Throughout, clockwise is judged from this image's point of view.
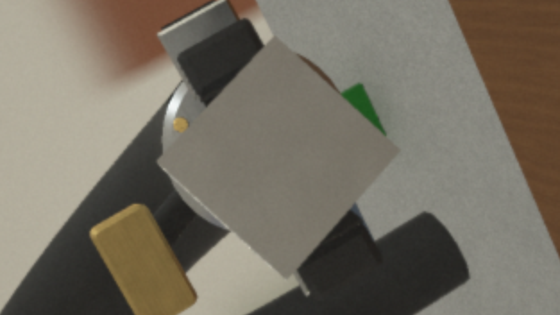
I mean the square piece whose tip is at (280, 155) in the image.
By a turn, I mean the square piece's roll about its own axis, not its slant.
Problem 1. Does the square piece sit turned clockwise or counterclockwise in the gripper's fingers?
Counterclockwise
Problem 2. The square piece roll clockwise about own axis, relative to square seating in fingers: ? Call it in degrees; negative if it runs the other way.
-17
